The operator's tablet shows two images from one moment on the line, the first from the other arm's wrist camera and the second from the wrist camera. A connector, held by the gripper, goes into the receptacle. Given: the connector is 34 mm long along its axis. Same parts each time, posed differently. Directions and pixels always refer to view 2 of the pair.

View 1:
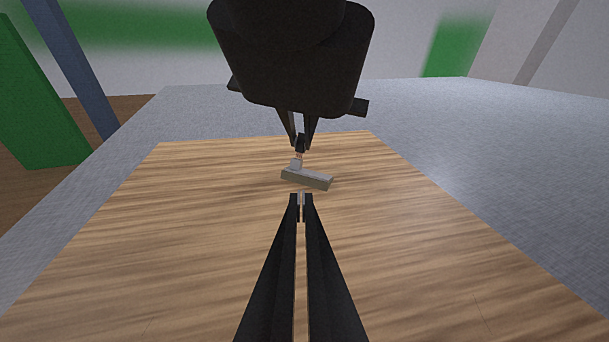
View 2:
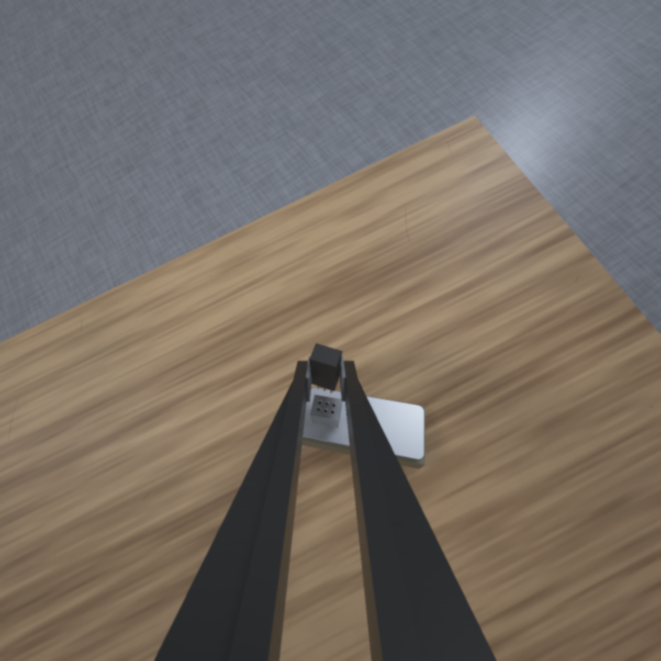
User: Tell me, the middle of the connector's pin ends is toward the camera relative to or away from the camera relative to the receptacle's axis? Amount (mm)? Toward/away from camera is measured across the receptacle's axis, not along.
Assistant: 10 mm away
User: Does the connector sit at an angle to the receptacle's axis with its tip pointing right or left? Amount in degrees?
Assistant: 2 deg left
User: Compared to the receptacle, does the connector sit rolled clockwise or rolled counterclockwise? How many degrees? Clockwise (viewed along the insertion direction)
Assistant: 7 deg clockwise
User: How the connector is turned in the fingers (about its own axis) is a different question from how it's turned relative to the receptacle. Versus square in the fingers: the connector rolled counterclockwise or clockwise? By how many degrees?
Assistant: 19 deg clockwise
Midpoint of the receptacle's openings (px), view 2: x=326, y=407

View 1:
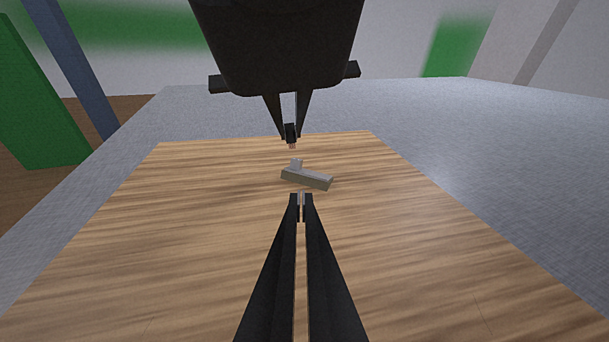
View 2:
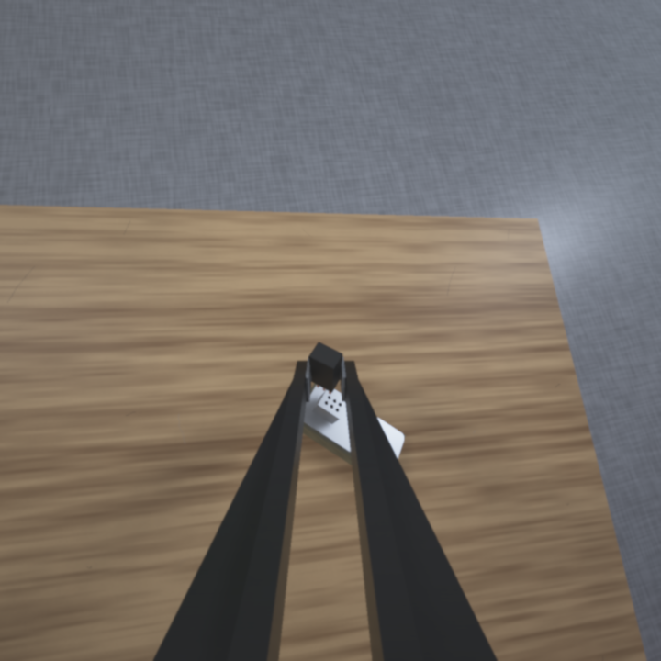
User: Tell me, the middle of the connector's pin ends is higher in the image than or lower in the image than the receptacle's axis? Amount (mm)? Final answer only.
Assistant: 5 mm higher
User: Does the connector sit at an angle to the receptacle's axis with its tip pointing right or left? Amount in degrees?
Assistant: 17 deg right
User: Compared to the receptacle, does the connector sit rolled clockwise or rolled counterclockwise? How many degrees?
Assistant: 1 deg clockwise
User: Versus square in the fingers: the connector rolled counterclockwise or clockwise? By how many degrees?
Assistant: 30 deg clockwise
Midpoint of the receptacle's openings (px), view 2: x=333, y=403
